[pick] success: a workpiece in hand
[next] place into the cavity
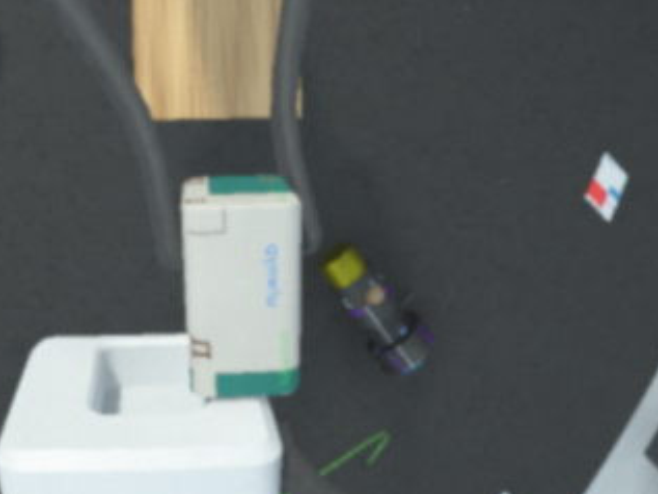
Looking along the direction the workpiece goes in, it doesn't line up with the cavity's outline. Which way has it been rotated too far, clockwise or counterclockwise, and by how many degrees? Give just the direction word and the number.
clockwise 3

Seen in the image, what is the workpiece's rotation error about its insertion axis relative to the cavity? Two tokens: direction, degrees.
clockwise 3

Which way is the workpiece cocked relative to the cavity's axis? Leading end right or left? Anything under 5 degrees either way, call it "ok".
ok

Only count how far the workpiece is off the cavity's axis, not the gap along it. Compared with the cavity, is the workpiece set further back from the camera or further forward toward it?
Further back

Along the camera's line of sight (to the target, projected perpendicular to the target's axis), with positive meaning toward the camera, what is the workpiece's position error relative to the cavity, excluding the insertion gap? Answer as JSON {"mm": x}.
{"mm": -1.7}

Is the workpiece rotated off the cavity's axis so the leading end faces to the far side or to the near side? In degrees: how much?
Near side, 2 degrees

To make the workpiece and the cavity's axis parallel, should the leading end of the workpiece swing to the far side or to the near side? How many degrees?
Far side, 2 degrees

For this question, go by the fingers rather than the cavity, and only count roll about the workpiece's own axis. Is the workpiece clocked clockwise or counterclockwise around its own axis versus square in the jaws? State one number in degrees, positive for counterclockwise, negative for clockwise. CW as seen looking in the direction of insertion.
-24

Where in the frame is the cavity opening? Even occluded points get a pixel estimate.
(148, 372)

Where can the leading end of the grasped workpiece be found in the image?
(240, 363)

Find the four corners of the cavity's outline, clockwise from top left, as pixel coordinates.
(101, 342), (197, 339), (207, 409), (89, 413)

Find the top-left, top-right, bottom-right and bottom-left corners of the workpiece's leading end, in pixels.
(193, 338), (280, 334), (297, 394), (192, 398)

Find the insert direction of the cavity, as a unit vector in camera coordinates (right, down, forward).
[0.01, 0.95, 0.31]

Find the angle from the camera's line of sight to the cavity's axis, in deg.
62 degrees

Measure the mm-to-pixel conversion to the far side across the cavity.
2.6

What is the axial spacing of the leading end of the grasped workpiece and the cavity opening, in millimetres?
0.7 mm

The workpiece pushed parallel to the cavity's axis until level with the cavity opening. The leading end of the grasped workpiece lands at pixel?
(240, 367)

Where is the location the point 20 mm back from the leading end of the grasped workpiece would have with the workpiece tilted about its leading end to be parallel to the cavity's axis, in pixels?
(242, 259)
